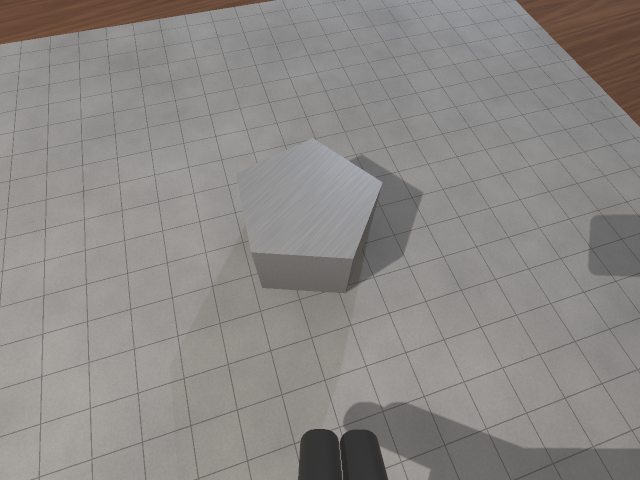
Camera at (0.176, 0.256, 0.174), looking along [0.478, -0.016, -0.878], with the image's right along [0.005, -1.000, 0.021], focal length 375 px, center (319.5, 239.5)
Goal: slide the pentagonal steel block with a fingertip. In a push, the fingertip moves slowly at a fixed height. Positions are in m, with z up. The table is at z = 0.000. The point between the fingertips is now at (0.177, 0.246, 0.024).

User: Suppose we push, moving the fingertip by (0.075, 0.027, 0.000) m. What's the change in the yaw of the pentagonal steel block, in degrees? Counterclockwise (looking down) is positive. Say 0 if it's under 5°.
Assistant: -9
